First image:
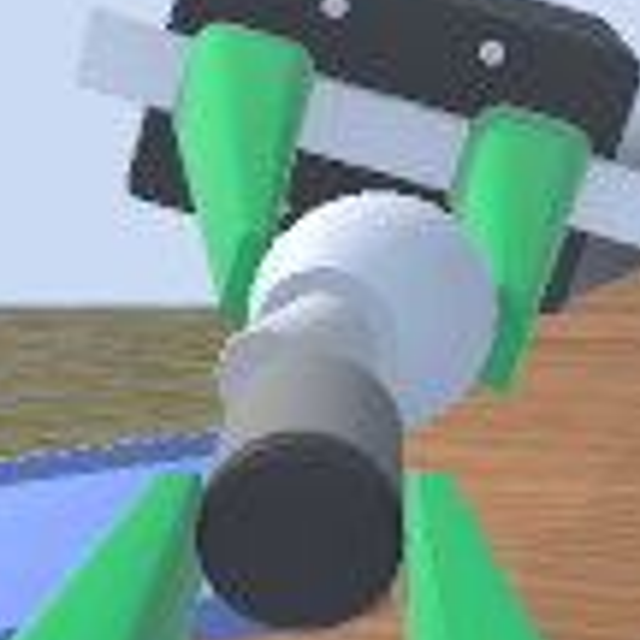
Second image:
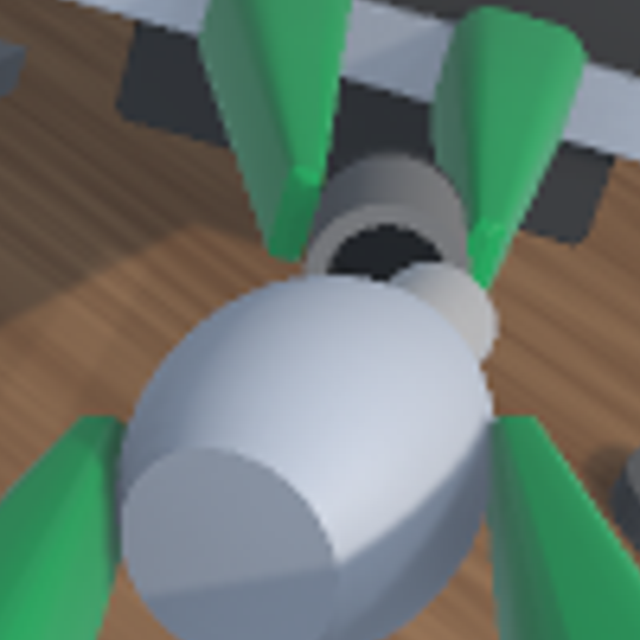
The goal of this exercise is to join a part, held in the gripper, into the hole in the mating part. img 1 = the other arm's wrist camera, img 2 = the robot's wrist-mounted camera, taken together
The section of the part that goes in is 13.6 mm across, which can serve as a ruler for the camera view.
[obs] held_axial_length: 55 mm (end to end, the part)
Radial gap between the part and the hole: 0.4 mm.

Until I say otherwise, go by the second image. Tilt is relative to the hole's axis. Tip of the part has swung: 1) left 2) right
2

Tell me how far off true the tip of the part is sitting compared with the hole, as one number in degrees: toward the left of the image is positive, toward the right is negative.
-20°

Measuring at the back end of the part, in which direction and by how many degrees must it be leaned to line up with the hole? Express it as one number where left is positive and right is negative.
-20°

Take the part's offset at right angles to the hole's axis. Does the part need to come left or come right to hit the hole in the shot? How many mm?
Left, 6.1 mm

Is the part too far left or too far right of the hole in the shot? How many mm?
Right, 6.1 mm
